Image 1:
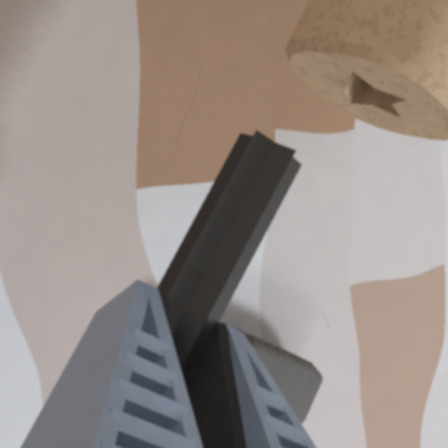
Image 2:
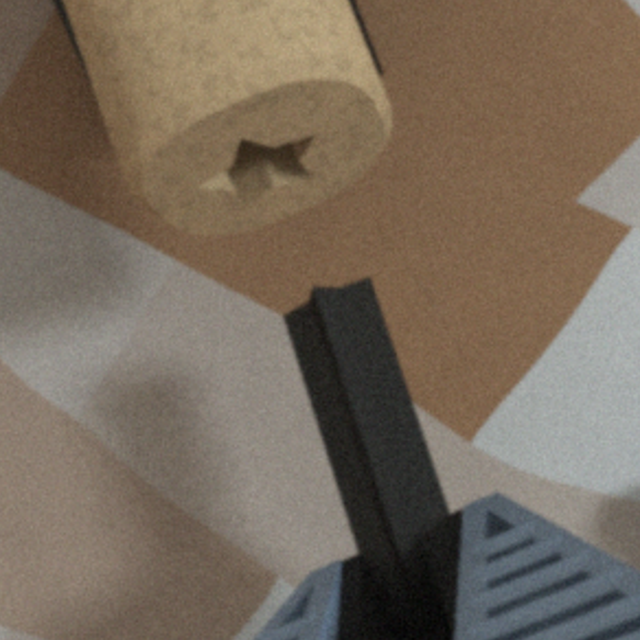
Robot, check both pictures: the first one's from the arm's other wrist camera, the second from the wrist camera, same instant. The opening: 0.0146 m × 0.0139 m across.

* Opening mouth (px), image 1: (365, 94)
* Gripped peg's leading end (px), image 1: (272, 146)
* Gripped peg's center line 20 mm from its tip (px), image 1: (216, 251)
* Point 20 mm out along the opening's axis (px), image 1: (309, 209)
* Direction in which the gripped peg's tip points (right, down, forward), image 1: [0.48, -0.87, 0.10]
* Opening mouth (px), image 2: (262, 170)
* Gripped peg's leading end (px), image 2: (331, 300)
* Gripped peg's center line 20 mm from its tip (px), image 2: (382, 454)
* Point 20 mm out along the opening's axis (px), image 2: (321, 330)
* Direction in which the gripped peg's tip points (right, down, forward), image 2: [-0.30, -0.93, 0.21]
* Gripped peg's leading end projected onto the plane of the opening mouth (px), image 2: (300, 218)
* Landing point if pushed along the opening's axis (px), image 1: (302, 86)

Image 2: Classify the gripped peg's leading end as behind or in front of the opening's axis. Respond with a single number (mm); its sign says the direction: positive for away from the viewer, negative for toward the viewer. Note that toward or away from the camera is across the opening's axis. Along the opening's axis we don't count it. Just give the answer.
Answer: 13.7

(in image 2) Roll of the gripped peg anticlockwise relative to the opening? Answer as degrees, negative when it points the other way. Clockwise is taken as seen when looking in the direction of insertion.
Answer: 7.4

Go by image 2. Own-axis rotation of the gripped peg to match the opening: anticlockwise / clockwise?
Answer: Clockwise

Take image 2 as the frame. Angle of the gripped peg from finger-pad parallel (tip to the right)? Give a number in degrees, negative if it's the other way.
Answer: 2.3

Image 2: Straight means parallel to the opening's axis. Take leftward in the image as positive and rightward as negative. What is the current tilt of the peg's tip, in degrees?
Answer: -2.2°

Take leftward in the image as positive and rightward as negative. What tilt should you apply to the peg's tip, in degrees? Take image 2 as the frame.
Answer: 2.2°

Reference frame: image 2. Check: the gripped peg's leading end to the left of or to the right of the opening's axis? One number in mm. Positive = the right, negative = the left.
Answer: 2.2

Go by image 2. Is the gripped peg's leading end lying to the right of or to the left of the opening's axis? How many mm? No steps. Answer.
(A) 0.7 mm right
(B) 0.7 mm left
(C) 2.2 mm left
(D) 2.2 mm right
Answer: D

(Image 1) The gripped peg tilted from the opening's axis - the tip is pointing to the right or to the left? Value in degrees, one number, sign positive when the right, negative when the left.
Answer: 1.7

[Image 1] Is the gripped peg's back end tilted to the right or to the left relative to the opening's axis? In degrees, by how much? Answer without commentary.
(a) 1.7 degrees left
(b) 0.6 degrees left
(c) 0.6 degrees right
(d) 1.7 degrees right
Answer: a

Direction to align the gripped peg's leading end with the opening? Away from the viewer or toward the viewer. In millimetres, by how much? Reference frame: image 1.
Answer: 10.0 mm toward
